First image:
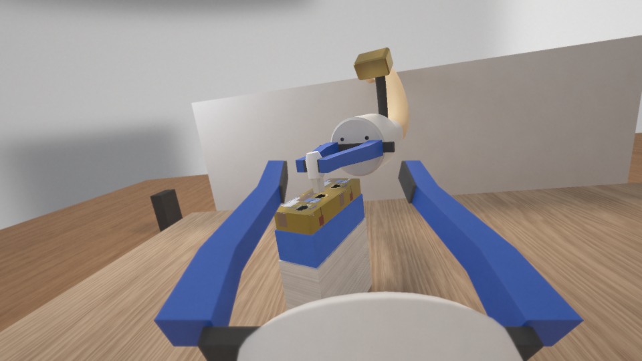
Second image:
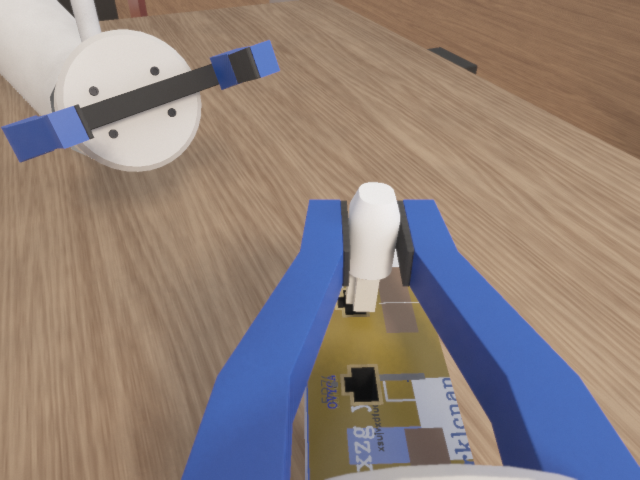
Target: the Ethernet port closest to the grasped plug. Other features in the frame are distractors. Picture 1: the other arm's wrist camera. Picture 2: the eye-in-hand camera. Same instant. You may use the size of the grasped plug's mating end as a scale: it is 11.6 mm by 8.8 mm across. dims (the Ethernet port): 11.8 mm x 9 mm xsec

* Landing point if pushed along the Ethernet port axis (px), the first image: [320, 195]

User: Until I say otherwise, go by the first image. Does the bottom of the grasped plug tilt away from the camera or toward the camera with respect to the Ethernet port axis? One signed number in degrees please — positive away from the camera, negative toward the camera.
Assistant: -1

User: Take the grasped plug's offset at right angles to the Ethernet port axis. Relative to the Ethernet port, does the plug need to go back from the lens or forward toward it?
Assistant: Forward toward the lens, 3.7 mm.

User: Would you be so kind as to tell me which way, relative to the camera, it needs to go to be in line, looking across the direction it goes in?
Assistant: Toward the camera
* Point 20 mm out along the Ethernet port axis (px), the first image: [318, 176]
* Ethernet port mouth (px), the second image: [354, 301]
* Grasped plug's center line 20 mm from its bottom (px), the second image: [369, 250]

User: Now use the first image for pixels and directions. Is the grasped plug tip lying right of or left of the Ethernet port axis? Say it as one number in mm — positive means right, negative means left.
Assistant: -0.4
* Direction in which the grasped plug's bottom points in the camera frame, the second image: [-0.05, 0.81, 0.59]
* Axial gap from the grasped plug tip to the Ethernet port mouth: 3.8 mm

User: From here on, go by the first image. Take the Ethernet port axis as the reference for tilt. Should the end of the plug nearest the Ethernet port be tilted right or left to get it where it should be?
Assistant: left

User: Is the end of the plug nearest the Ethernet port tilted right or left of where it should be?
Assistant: right

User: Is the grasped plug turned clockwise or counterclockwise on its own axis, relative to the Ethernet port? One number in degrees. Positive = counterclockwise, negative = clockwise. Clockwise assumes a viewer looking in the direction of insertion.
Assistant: -2
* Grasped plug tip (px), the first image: [319, 191]
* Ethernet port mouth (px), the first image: [320, 196]
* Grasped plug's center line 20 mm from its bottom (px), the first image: [316, 172]
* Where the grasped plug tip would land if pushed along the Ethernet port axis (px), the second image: [362, 307]
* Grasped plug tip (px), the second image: [362, 299]

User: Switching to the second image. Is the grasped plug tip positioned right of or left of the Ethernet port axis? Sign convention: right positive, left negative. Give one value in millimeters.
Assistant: 2.7

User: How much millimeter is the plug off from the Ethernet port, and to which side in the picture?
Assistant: 2.7 mm to the right

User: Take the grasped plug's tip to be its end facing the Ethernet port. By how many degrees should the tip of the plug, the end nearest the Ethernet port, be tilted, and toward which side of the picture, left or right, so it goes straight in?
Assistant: 3° to the right

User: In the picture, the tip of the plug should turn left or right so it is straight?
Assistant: right
